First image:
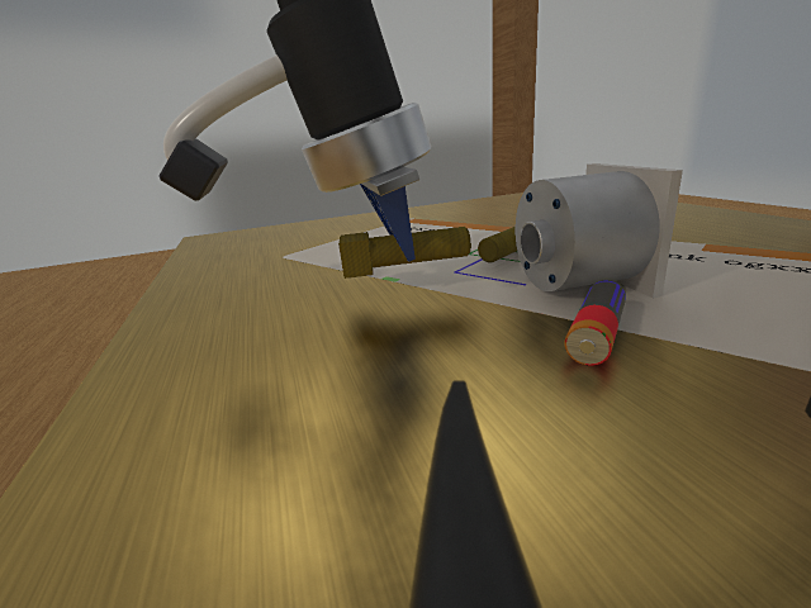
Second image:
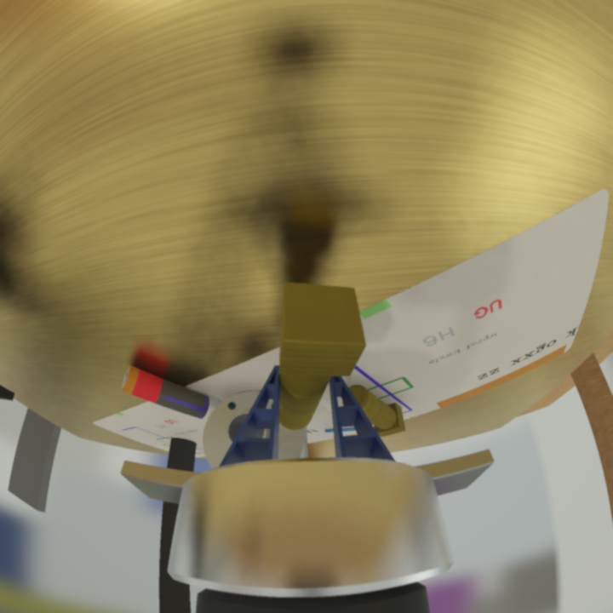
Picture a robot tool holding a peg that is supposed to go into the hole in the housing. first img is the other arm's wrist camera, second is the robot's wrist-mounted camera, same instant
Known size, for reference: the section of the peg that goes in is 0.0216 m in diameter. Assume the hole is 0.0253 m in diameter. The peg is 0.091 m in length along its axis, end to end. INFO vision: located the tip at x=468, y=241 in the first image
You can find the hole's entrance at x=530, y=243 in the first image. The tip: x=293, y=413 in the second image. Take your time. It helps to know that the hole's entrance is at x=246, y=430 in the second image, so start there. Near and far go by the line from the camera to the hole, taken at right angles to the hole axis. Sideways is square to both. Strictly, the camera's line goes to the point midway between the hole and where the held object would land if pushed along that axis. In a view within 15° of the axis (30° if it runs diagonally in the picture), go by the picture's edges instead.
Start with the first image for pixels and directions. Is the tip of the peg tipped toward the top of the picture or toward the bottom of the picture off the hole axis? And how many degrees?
down, 1°
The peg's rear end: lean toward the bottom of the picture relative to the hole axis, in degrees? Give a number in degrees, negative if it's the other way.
-1
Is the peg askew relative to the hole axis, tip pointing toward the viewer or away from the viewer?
toward
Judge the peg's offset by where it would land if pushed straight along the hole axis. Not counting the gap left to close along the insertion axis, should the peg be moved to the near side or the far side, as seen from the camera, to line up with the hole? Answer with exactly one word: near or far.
near
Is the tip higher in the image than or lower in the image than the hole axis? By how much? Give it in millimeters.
higher, 7.2 mm
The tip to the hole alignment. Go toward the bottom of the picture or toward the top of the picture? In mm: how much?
down, 7.2 mm
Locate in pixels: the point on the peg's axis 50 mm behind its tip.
x=399, y=249
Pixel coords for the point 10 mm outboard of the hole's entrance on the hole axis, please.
x=516, y=245
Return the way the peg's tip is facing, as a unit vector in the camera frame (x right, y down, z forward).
[0.99, -0.13, 0.05]
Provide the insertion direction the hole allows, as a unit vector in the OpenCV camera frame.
[0.97, -0.16, 0.20]
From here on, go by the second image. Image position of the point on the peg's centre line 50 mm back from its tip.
x=305, y=373
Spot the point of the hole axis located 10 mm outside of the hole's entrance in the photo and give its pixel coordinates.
x=243, y=426
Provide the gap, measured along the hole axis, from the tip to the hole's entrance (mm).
30.1 mm
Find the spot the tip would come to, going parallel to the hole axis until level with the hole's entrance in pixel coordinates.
x=295, y=427
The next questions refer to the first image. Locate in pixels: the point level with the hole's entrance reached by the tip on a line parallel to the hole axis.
x=506, y=235
